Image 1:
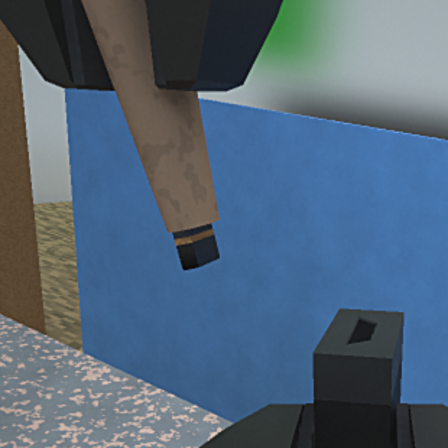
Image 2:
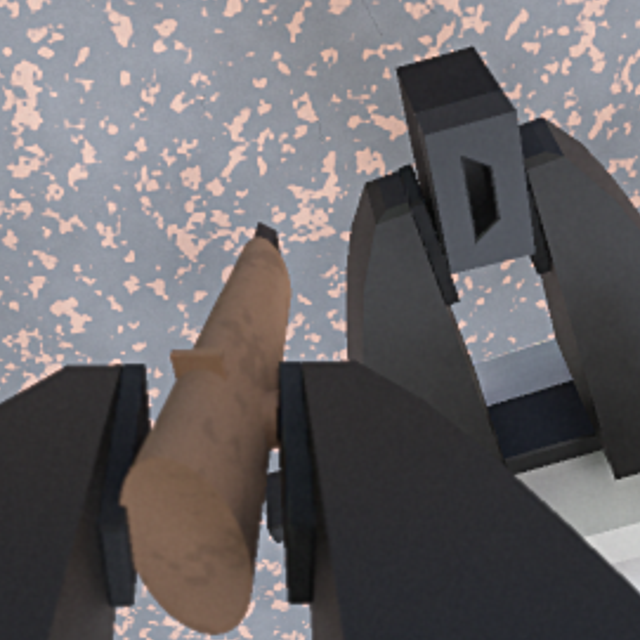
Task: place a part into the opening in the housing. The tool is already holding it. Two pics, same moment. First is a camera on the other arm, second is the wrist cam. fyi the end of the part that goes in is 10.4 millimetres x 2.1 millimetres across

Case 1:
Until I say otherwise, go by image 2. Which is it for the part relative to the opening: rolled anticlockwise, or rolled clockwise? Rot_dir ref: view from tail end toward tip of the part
clockwise

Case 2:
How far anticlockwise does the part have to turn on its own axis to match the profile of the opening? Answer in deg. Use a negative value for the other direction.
7
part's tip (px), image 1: (204, 263)
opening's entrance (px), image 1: (363, 330)
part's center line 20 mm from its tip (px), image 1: (172, 141)
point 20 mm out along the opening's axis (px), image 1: (364, 207)
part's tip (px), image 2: (273, 254)
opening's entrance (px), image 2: (482, 197)
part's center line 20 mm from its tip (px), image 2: (246, 348)
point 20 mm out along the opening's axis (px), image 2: (520, 274)
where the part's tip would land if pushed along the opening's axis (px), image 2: (271, 222)
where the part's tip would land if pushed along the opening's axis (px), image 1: (209, 312)
